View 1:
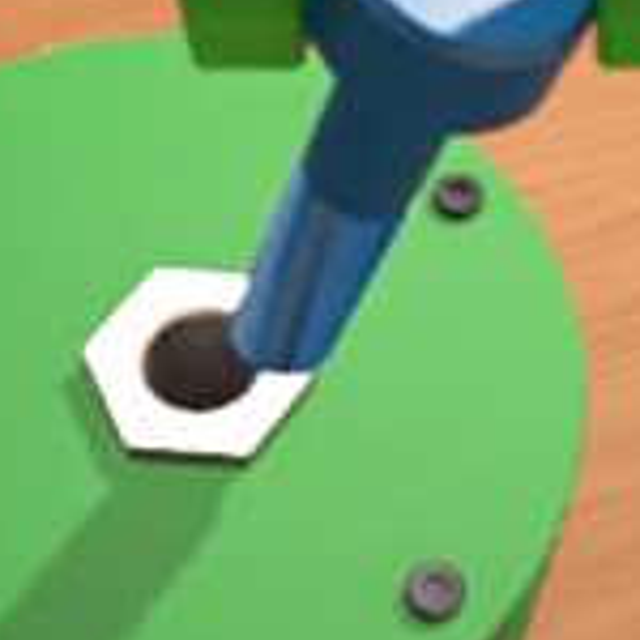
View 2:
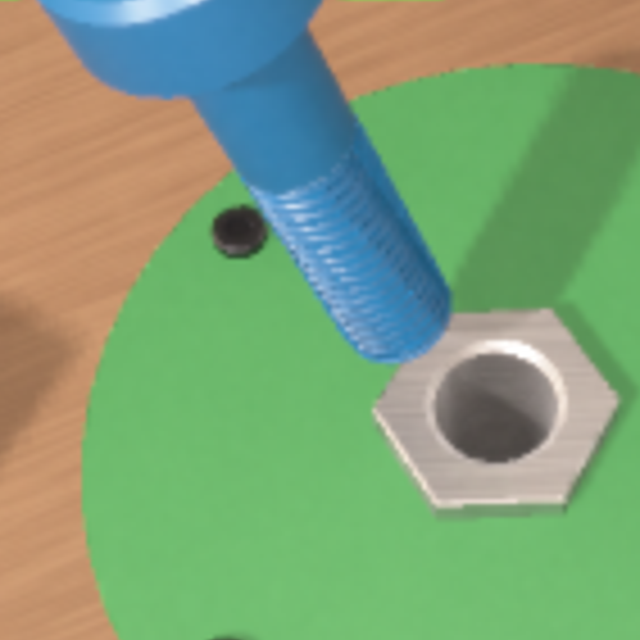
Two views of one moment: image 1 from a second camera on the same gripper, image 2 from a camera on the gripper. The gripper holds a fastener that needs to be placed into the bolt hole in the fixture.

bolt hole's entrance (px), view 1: x=200, y=358
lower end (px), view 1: x=281, y=332
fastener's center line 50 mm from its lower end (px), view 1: x=415, y=61
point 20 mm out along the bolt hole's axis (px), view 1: x=194, y=265
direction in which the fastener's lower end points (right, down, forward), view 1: [-0.34, 0.52, 0.78]
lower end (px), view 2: x=398, y=315
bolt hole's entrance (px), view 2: x=495, y=402
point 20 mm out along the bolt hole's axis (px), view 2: x=493, y=310
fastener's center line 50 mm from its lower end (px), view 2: x=224, y=21
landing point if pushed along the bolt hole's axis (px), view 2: x=405, y=377
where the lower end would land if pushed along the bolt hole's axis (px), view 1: x=281, y=392
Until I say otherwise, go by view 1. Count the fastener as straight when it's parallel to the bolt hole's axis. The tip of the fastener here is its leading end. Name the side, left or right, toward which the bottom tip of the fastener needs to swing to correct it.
right
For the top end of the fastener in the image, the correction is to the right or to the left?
left
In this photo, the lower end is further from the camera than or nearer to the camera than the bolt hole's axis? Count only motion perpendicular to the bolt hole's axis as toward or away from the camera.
nearer
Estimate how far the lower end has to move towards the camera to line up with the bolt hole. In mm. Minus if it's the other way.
-5
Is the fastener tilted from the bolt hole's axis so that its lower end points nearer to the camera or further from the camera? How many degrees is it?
further, 2 degrees
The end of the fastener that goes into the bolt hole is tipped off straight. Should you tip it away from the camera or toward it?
toward
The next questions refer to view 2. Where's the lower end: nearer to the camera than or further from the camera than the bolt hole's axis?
further
